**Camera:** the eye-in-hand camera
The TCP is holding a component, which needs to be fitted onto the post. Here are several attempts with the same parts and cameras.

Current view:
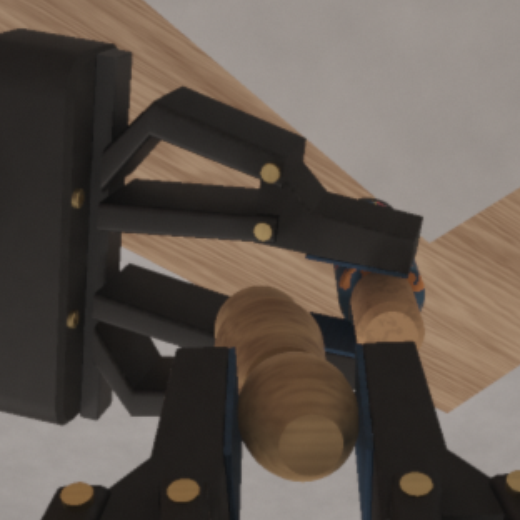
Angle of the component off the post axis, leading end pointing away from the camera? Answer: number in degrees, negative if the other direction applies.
+10
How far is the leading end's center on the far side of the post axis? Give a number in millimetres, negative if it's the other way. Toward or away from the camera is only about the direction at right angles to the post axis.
-6
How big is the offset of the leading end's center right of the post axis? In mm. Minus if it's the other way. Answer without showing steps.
-32
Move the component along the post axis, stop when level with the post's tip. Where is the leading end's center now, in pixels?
(260, 325)
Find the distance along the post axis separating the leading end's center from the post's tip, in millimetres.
3 mm

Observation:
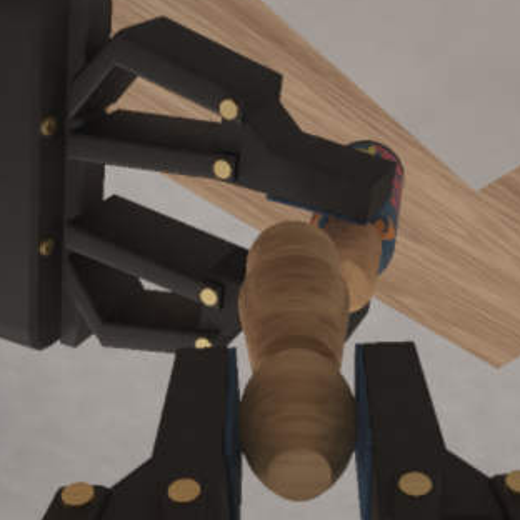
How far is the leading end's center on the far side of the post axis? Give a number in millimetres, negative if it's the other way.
-2
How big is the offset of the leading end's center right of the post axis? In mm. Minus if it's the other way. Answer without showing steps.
-12
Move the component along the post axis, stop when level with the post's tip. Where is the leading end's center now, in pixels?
(294, 260)
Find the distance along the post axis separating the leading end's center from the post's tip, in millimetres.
2 mm

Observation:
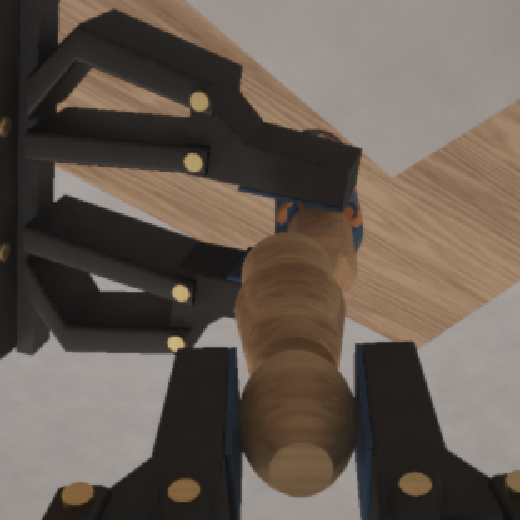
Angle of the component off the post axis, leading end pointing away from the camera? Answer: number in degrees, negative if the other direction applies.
+3
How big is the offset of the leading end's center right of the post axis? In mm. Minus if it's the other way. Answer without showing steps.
-8
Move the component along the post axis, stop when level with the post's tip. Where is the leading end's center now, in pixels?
(287, 272)
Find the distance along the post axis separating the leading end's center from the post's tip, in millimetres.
2 mm

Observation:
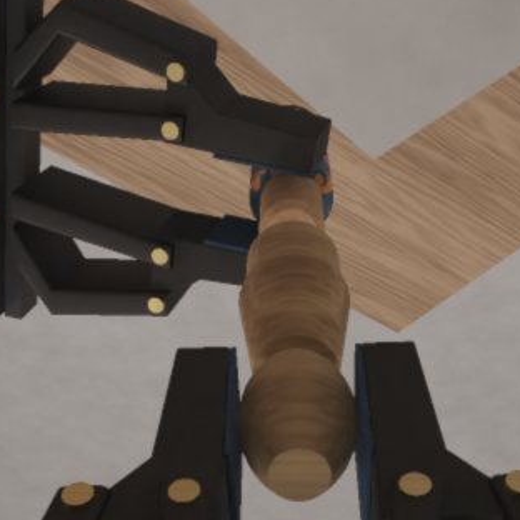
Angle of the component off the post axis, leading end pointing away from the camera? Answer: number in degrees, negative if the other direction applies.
0
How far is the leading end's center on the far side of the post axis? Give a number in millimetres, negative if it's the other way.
0
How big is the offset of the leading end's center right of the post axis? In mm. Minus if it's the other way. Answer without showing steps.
0
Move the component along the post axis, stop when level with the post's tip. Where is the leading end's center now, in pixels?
(292, 233)
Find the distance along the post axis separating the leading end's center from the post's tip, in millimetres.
20 mm
